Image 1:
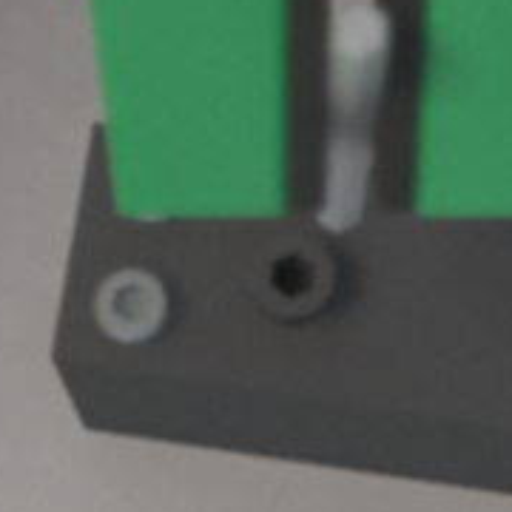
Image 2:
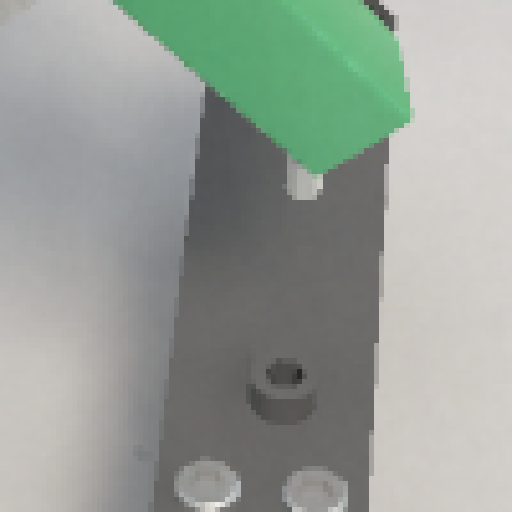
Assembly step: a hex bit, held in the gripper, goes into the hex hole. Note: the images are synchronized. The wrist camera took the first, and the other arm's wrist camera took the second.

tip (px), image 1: [338, 211]
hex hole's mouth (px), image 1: [292, 275]
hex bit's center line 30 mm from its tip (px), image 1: [358, 49]
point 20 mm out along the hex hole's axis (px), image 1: [297, 200]
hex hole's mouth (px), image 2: [285, 373]
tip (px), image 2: [303, 190]
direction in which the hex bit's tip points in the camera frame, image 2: [-0.05, 0.61, 0.79]
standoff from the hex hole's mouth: 20.2 mm
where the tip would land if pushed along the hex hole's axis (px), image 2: [291, 350]
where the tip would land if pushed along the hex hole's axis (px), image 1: [328, 286]

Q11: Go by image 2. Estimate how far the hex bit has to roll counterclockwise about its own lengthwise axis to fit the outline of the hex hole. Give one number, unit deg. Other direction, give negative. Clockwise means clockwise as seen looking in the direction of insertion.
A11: -9

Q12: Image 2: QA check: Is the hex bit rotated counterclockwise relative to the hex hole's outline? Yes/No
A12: Yes

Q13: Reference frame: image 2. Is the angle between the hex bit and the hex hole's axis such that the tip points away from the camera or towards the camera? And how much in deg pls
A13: Unclear from this view: somewhere between 15° towards and 21° away. I'd look again from closer, or from another side.

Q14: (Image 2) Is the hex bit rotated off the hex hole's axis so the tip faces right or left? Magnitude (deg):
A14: Can't tell exactly from this view: probably between 26° left and 11° right. A closer look or another angle would help.

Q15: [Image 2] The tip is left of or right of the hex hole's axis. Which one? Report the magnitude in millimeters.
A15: right, 0.4 mm

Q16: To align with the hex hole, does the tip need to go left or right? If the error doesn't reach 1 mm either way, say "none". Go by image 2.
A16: none

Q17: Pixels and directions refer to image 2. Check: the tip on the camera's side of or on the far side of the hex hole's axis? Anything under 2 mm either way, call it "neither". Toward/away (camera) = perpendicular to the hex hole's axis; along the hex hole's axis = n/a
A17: far side
